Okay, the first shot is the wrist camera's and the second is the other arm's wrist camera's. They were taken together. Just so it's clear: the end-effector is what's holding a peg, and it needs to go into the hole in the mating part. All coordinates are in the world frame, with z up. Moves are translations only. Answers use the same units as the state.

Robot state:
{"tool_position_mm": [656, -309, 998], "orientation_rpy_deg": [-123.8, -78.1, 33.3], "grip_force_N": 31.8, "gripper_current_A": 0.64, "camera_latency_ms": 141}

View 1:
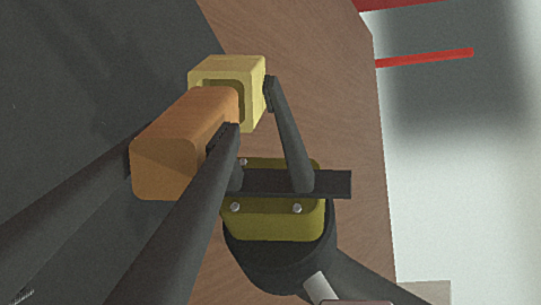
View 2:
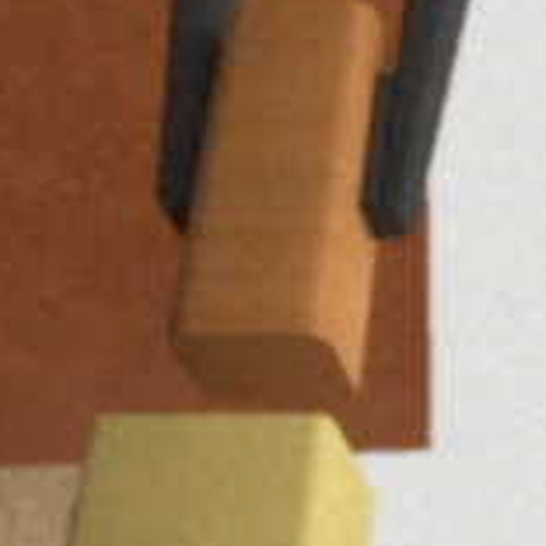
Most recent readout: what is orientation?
[-123.8, -78.1, 33.3]
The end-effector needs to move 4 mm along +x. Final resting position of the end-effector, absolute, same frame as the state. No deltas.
[660, -309, 998]
